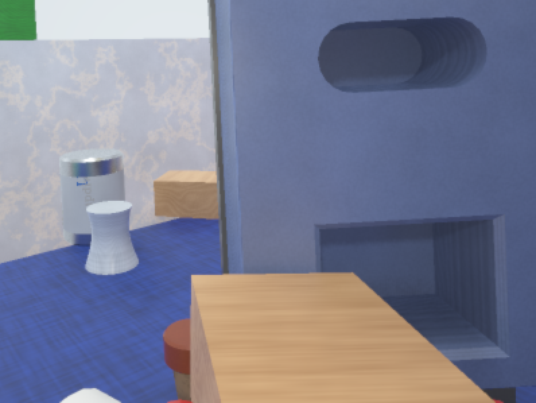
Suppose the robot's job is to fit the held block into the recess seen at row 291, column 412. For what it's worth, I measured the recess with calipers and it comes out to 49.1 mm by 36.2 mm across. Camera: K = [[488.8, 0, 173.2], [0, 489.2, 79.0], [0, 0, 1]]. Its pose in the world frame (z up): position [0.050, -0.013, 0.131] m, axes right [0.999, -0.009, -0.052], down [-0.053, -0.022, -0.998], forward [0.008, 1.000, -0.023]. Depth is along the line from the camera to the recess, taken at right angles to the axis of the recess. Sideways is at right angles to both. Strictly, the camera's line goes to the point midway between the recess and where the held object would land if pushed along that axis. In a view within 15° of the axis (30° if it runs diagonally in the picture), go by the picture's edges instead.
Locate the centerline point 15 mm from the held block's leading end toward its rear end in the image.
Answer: (288, 363)
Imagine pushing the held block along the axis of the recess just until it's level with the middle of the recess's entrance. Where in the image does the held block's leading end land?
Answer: (269, 326)
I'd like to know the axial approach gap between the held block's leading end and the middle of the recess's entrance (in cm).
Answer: 0.29
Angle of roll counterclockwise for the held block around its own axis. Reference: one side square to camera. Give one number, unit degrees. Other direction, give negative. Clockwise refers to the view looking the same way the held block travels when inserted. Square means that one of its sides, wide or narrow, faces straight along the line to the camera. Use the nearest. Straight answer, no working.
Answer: -27
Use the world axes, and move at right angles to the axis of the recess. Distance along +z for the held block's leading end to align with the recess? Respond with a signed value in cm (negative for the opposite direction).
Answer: 0.75
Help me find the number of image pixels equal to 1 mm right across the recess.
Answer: 3.6
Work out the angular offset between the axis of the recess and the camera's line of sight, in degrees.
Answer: 34
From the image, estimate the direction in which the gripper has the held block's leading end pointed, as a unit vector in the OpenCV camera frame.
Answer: [-0.06, 0.01, 1.00]
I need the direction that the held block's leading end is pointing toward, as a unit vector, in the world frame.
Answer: [-0.05, 1.00, -0.03]
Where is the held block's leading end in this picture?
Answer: (272, 331)
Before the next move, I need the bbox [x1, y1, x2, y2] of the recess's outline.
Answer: [321, 221, 502, 360]
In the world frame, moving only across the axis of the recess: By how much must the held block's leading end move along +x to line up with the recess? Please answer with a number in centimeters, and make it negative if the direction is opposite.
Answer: 4.01
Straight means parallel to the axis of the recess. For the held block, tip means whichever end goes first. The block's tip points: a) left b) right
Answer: a
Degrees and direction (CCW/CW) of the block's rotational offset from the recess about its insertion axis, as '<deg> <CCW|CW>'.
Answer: 3 CW
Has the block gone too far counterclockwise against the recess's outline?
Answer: No
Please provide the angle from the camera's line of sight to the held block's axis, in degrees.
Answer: 30
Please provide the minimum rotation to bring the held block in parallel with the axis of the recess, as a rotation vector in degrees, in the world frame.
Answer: [2, 0, -3]
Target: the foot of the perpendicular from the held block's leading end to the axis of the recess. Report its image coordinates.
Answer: (417, 296)
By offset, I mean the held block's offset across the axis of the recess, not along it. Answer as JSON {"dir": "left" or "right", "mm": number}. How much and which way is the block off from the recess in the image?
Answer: {"dir": "left", "mm": 37.8}
